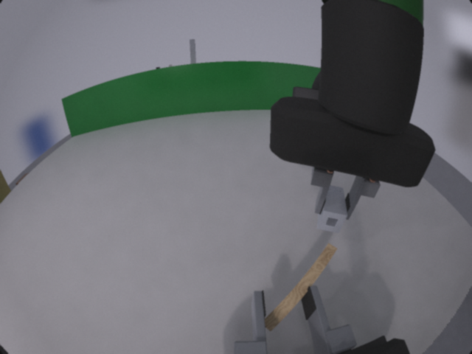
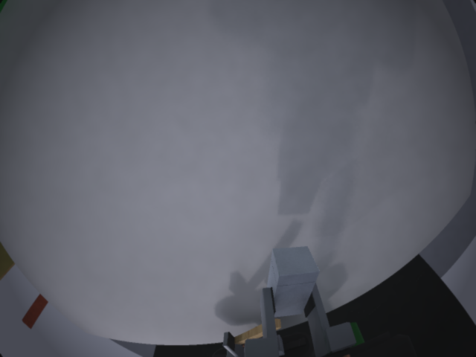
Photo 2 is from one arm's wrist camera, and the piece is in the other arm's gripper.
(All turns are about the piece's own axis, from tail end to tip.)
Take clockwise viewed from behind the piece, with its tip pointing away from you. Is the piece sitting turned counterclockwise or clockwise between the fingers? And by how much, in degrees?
Counterclockwise, 10°
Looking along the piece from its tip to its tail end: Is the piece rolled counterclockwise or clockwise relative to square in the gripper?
Clockwise
